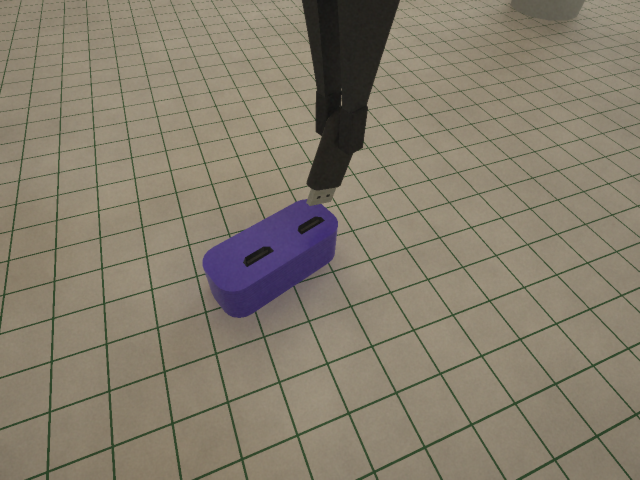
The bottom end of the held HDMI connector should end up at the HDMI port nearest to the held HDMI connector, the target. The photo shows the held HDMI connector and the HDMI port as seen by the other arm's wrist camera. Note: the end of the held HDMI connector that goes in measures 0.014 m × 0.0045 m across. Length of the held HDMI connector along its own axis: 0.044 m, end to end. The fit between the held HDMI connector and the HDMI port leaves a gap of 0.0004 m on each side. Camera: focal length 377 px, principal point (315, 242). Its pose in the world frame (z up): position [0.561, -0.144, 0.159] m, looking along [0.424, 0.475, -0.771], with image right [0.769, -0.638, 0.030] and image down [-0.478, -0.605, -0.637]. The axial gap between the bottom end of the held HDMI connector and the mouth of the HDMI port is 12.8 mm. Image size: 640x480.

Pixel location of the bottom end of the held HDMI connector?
(317, 201)
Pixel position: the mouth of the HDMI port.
(310, 224)
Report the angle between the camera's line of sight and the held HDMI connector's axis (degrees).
63°
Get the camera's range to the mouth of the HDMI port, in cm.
18.3 cm
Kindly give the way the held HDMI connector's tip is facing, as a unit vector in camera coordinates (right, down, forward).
[-0.30, 0.78, 0.55]
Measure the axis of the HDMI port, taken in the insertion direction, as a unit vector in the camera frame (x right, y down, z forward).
[-0.03, 0.64, 0.77]
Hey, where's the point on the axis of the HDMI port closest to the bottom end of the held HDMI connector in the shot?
(310, 205)
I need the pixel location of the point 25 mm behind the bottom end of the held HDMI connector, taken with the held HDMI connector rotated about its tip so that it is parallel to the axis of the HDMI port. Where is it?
(319, 158)
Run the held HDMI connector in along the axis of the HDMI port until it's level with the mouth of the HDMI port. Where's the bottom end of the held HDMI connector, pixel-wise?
(316, 220)
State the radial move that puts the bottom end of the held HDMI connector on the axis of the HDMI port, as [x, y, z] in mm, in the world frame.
[-4.2, -0.1, 0.0]
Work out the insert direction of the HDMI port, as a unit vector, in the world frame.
[0.00, 0.00, -1.00]
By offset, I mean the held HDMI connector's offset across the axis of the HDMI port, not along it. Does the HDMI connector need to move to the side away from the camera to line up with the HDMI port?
No
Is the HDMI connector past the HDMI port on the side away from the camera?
Yes
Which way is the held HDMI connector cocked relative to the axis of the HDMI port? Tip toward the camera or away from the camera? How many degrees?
Toward, 16°
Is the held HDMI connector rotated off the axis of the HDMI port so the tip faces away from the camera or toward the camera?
Toward
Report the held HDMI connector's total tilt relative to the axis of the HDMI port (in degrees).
22°
